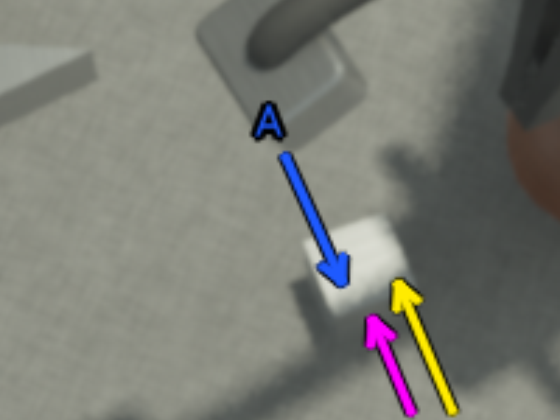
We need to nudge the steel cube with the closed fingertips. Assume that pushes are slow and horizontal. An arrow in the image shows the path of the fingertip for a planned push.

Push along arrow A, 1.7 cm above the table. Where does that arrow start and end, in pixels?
From [285, 156] to [342, 281]

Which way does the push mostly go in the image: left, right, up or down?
down

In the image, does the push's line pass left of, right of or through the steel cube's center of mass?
Left of it

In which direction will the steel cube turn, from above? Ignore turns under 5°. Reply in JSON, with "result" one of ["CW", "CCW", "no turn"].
{"result": "CCW"}
